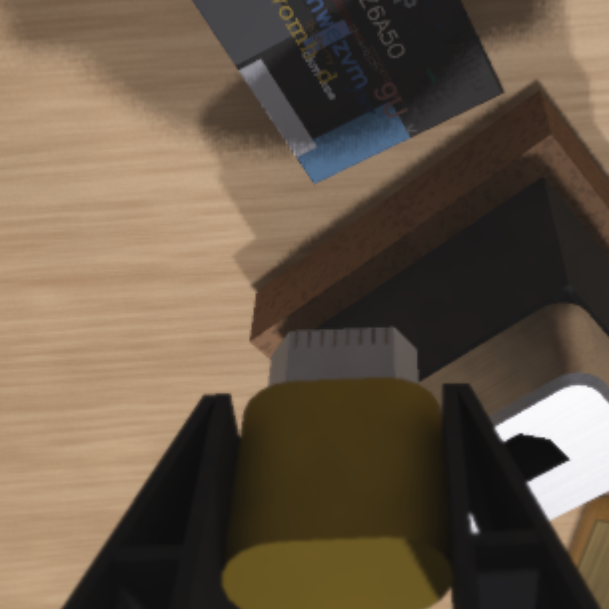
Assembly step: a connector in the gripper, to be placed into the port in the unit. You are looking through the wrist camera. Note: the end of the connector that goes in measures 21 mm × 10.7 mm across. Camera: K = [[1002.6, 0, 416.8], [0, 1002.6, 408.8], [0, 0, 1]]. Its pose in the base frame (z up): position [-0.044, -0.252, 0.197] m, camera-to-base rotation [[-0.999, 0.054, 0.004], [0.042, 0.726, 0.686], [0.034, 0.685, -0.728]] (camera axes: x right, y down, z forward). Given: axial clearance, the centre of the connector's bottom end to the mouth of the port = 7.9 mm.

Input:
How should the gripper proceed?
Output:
Turn the connector 37° counterclockwise, as seen from its back end. Shift the connector 24 mm right and 35 mm away from the camera. Then push it straight in.
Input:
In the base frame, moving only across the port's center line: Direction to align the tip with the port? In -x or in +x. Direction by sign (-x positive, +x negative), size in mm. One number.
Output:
24
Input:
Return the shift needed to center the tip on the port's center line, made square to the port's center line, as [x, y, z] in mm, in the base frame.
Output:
[-24.1, 34.3, 0.0]
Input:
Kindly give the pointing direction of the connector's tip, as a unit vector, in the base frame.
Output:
[0.00, 0.00, -1.00]
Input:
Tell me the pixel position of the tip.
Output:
(344, 356)
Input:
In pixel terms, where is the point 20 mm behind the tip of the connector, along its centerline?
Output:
(341, 455)
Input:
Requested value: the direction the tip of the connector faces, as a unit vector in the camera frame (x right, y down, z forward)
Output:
[-0.03, -0.69, 0.73]
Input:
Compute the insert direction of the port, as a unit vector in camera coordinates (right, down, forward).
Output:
[-0.03, -0.69, 0.73]
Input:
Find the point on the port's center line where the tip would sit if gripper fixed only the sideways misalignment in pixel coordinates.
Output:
(505, 504)
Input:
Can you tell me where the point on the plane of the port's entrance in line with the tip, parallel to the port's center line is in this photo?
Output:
(345, 322)
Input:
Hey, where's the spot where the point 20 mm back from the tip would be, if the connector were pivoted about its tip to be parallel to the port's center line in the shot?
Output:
(341, 455)
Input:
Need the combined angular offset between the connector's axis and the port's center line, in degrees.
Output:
0
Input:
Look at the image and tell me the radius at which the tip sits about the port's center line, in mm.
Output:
42
